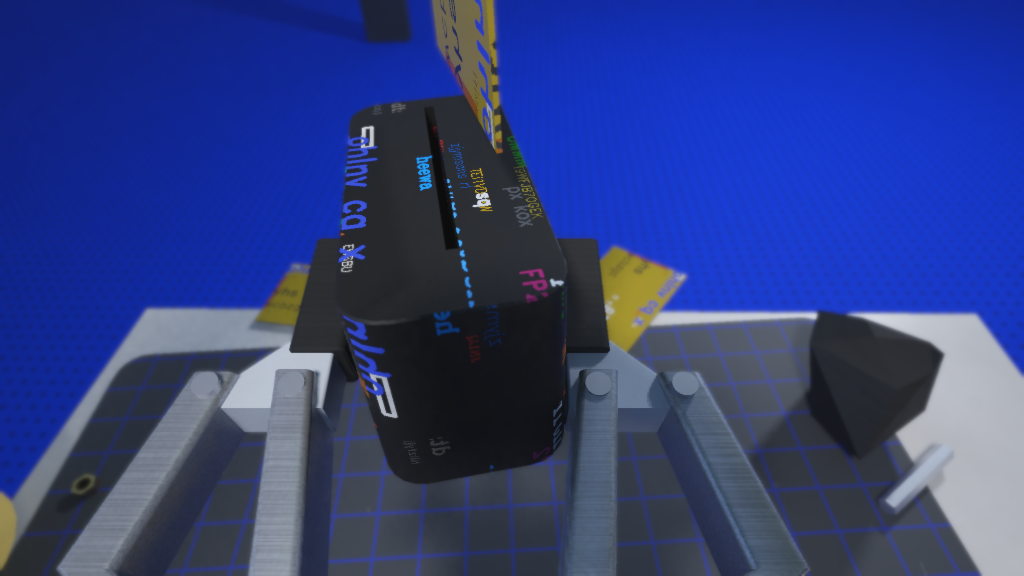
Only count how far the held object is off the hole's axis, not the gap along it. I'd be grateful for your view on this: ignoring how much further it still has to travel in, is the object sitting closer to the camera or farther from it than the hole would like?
farther

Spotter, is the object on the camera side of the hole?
No

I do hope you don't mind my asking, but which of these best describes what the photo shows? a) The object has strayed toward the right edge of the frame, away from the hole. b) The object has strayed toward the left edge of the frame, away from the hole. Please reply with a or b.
a

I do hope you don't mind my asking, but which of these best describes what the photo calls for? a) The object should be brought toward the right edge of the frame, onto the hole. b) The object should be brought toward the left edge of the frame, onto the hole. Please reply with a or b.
b

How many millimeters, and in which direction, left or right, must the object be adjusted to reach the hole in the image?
6.4 mm, left

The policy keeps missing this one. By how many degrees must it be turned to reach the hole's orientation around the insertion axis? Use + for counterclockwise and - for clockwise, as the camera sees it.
-5°
